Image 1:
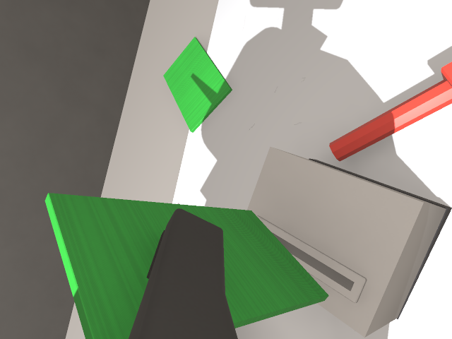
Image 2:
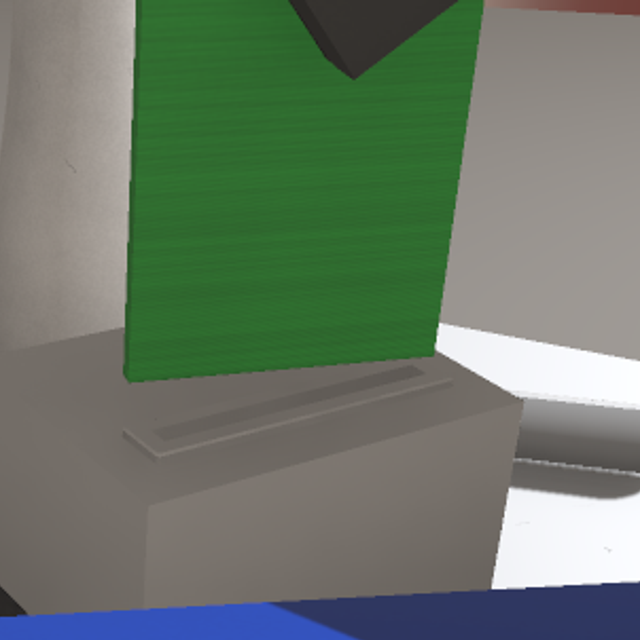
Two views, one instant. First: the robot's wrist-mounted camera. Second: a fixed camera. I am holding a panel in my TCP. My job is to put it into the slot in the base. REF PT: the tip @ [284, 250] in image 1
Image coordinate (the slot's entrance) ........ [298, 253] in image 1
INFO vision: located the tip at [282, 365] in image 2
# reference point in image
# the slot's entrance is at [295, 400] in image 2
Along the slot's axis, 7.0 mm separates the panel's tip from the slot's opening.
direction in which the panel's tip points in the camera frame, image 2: [-0.06, 0.86, 0.50]
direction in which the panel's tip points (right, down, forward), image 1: [0.69, 0.15, 0.71]
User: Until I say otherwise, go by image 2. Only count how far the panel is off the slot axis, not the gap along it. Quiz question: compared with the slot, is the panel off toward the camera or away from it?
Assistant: Toward it
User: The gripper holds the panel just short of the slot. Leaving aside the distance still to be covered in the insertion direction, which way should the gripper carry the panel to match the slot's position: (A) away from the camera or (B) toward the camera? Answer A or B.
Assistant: A
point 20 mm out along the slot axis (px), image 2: [306, 286]
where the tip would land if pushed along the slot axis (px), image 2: [279, 405]
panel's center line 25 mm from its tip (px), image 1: [248, 252]
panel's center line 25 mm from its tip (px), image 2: [295, 216]
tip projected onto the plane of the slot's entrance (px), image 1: [292, 250]
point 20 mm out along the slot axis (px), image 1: [272, 255]
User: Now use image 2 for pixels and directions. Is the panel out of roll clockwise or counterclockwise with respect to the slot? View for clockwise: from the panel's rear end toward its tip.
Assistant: clockwise
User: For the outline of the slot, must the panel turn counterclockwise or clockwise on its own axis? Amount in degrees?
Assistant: 15.8 deg counterclockwise
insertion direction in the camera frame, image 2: [-0.06, 0.86, 0.50]
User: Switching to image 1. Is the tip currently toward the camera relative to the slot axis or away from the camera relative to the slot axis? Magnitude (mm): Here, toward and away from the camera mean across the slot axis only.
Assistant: 2.9 mm away
